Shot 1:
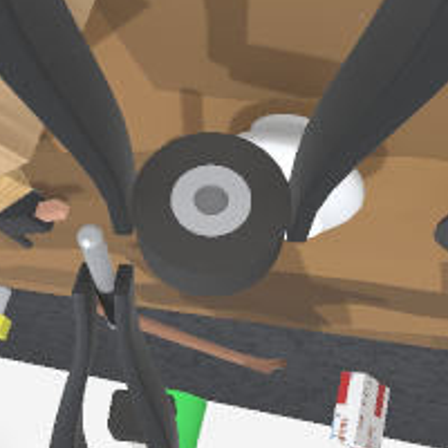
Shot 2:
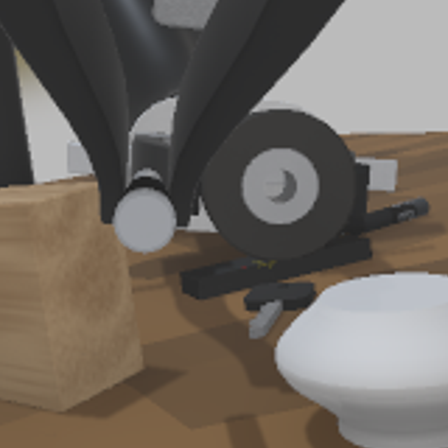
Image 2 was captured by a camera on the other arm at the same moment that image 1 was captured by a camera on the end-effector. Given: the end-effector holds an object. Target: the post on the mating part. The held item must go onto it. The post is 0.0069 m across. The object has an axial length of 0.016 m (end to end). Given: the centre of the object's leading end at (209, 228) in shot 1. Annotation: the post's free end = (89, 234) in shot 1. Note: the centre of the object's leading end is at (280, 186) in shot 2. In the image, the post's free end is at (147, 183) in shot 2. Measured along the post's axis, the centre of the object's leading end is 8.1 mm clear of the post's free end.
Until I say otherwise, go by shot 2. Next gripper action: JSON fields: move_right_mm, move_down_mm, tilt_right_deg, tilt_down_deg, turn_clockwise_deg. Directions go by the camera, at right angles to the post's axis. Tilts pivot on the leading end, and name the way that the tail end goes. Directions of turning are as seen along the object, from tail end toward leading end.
{"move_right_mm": -32.5, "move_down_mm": -1.2, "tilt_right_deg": 0, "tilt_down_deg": 0, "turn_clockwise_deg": 0}
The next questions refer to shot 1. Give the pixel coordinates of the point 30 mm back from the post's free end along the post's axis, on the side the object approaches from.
(69, 179)
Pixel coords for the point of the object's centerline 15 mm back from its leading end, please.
(211, 201)
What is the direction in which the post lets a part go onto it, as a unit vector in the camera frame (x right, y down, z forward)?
[0.02, 0.42, 0.91]
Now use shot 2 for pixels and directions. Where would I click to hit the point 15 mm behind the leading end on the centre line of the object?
(271, 182)
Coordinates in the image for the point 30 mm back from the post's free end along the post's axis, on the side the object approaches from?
(147, 175)
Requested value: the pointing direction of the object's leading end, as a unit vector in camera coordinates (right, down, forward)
[-0.04, 0.10, -0.99]
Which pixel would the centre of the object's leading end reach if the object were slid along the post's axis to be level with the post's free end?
(285, 189)
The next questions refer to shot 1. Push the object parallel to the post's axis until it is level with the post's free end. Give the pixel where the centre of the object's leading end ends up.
(209, 241)
